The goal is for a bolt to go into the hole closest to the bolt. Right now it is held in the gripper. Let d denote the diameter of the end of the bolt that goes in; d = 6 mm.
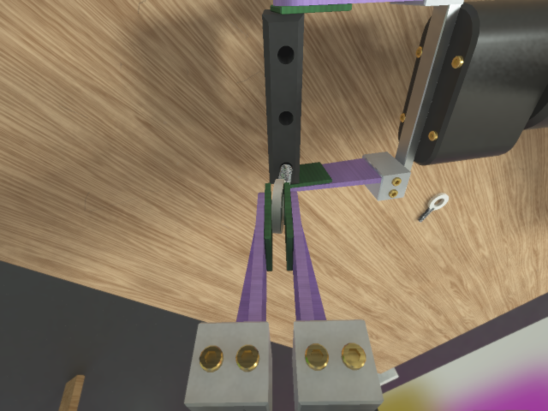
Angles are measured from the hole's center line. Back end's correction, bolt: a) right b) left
a
